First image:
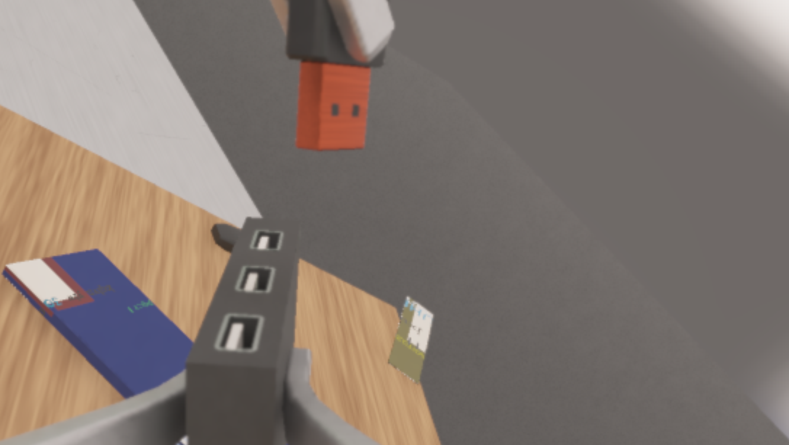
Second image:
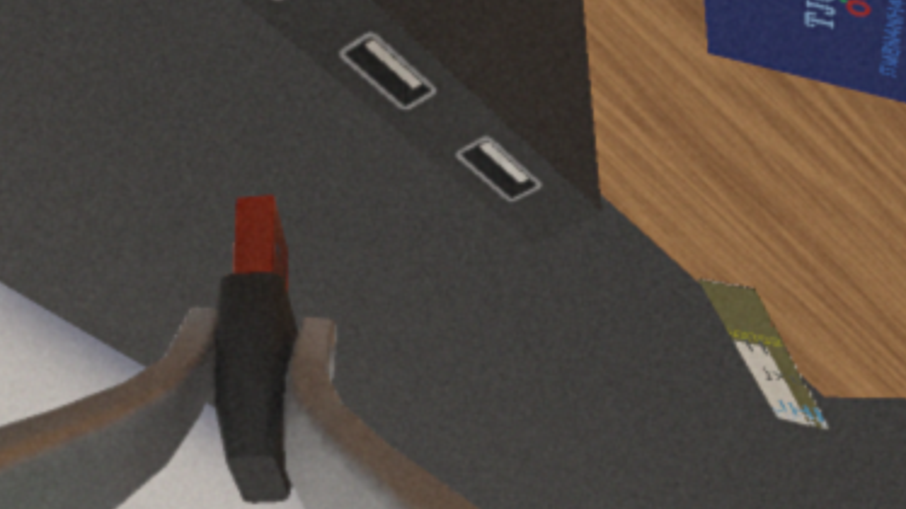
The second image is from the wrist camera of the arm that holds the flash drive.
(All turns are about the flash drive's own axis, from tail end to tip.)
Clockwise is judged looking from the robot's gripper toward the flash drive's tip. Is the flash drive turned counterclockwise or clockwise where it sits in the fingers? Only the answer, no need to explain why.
Counterclockwise
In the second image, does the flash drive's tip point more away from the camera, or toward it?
Away
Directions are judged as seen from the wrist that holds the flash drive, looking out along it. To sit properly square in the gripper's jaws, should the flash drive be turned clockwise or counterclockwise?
Clockwise
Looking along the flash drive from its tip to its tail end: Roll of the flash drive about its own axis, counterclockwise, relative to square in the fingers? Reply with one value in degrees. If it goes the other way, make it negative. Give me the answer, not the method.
-7.7
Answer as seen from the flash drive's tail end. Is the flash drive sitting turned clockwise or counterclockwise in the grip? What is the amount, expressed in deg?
7.7° counterclockwise
